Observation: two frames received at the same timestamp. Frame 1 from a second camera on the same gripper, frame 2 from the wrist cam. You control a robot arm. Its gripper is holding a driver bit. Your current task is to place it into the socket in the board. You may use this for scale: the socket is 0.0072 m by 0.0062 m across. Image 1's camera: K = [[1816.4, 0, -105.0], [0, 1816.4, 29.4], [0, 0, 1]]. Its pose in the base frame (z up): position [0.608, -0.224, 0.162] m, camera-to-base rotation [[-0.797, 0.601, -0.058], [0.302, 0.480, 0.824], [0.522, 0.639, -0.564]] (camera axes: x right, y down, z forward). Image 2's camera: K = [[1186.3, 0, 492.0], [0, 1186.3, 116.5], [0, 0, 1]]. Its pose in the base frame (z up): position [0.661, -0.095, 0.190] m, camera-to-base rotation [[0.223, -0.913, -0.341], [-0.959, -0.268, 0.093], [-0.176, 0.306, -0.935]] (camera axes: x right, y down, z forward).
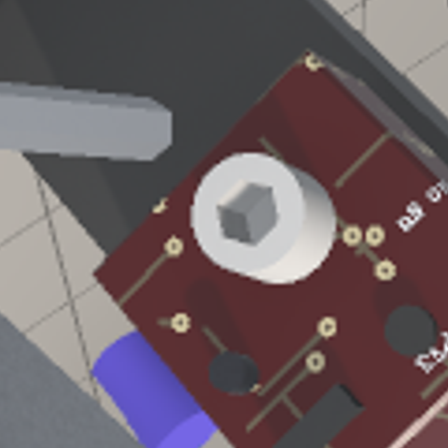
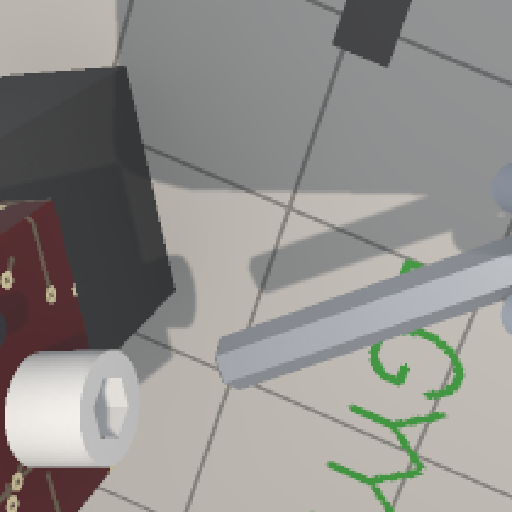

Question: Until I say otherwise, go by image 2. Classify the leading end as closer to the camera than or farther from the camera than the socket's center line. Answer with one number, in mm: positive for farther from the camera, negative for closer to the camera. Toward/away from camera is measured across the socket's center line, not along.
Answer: 8
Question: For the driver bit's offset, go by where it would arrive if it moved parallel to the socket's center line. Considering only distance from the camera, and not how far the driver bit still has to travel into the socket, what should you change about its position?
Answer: Move it closer to the camera
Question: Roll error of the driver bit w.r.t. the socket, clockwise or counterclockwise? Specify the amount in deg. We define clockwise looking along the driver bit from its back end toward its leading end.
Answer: Clockwise, 15.5°
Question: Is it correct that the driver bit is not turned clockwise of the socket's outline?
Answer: No
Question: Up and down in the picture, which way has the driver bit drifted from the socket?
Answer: Up
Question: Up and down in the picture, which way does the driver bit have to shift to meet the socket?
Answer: Down
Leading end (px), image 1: (153, 129)
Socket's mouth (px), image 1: (247, 212)
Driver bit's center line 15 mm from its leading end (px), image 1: (48, 120)
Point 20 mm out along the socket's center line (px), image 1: (160, 177)
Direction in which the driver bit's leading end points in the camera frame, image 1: [0.76, 0.10, 0.65]
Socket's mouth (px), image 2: (111, 407)
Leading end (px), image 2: (227, 364)
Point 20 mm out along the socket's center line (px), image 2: (287, 404)
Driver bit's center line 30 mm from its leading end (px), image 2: (470, 280)
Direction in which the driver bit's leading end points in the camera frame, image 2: [-0.92, 0.34, 0.19]
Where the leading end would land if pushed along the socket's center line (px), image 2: (150, 366)
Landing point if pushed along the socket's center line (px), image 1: (193, 147)
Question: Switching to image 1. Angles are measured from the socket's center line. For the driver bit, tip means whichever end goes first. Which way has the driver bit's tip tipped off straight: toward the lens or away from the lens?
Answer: Toward the lens, by 11.0°.
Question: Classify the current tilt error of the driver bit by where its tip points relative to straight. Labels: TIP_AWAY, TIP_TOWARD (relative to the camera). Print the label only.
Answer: TIP_TOWARD
